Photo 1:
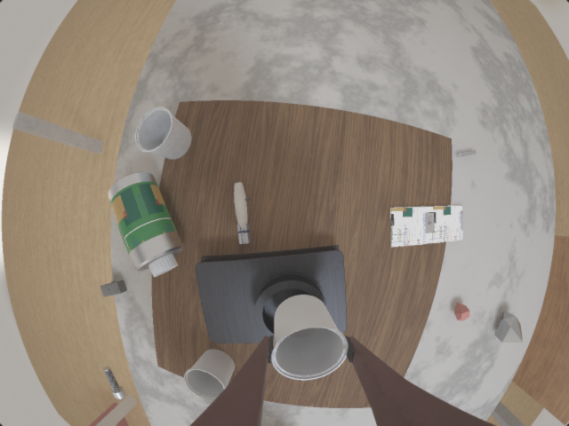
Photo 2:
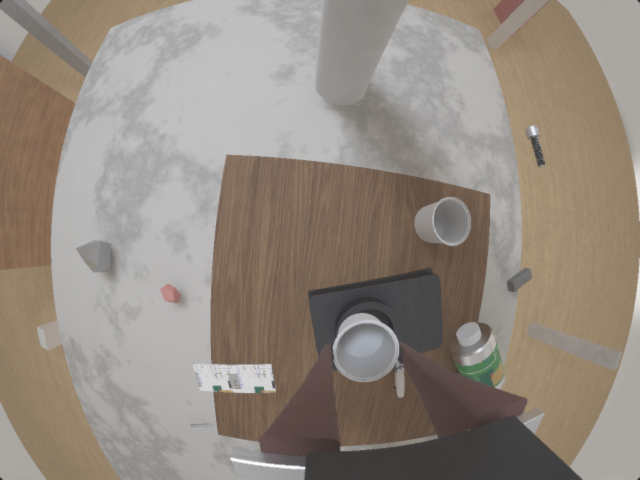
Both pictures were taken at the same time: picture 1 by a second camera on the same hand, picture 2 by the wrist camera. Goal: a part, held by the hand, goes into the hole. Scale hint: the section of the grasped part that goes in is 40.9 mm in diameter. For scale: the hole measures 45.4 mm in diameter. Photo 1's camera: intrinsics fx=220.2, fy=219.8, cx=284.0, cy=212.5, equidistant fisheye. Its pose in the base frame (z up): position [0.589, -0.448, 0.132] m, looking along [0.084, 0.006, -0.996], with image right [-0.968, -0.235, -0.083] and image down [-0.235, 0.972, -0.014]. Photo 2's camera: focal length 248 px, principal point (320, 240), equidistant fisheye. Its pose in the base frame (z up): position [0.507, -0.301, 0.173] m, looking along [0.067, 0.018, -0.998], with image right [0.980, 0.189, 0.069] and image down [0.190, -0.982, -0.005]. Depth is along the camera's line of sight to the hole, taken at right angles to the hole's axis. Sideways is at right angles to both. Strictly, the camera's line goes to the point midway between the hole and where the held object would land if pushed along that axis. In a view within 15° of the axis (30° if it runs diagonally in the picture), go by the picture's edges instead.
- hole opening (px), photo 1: (291, 315)
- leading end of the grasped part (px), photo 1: (301, 317)
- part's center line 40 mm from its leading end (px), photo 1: (309, 351)
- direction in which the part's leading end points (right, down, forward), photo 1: [-0.06, -0.11, 0.99]
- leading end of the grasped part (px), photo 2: (361, 335)
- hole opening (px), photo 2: (368, 333)
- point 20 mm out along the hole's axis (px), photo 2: (373, 342)
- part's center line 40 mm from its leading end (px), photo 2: (365, 350)
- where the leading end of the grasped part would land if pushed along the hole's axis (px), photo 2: (360, 334)
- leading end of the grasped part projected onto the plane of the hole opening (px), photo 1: (300, 315)
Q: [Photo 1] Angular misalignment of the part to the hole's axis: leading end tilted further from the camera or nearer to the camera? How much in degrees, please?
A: nearer, 8°
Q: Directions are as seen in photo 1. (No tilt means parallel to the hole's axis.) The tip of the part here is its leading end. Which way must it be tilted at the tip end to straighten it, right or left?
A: right
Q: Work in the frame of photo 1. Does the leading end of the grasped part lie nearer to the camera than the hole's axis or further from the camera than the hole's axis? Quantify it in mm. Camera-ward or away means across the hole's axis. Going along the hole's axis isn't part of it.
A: further, 0.8 mm
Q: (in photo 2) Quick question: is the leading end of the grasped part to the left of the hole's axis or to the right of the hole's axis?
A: left
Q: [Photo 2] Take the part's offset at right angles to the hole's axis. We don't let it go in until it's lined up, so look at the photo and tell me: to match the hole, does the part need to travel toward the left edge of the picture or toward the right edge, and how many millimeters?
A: Toward the right edge, 6.9 mm
